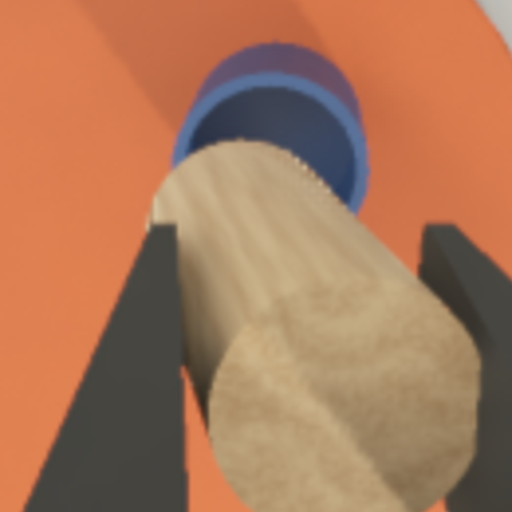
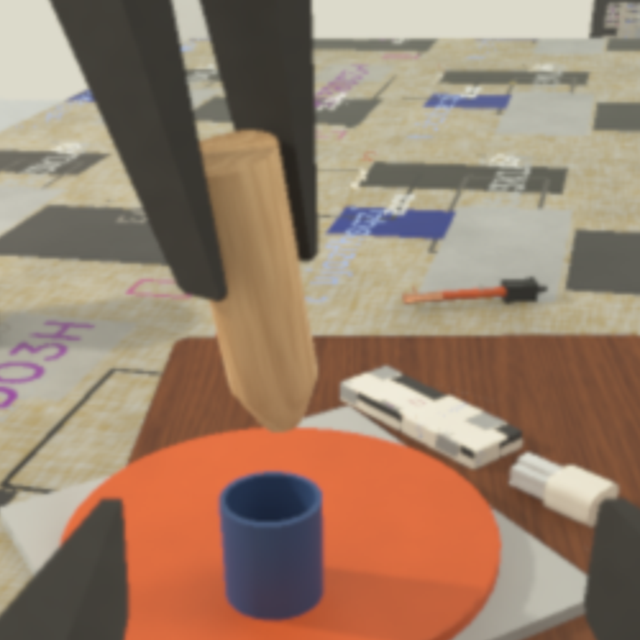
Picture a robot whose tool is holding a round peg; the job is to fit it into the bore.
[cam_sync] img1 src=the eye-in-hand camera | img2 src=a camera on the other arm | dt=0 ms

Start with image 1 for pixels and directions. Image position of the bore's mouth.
(269, 171)
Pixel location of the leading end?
(224, 208)
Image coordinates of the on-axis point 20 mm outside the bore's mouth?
(264, 206)
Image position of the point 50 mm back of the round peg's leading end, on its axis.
(297, 328)
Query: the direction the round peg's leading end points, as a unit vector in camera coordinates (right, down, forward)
[-0.09, -0.27, 0.96]
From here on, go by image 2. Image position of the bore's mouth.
(270, 497)
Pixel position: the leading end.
(282, 420)
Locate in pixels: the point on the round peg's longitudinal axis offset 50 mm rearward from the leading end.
(245, 244)
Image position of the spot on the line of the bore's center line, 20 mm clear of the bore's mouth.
(267, 431)
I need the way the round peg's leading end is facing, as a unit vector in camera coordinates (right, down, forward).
[0.19, 0.73, 0.66]
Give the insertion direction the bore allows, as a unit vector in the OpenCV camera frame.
[0.05, 0.83, 0.56]
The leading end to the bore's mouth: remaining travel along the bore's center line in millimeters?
21.5 mm
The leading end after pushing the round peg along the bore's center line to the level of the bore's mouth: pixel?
(285, 491)
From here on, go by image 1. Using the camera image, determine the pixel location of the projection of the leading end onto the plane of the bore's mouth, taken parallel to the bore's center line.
(233, 170)
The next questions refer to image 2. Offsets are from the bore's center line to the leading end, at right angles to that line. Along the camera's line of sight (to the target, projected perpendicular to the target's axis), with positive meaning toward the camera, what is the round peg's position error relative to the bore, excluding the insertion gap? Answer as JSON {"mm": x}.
{"mm": -3.0}
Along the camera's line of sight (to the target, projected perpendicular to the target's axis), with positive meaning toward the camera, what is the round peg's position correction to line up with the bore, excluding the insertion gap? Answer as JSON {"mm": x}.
{"mm": 3.0}
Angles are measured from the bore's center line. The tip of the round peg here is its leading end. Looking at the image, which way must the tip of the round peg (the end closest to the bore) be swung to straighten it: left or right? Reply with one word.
left
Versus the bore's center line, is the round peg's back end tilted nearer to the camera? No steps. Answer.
yes
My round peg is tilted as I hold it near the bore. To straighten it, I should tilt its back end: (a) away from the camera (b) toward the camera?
a
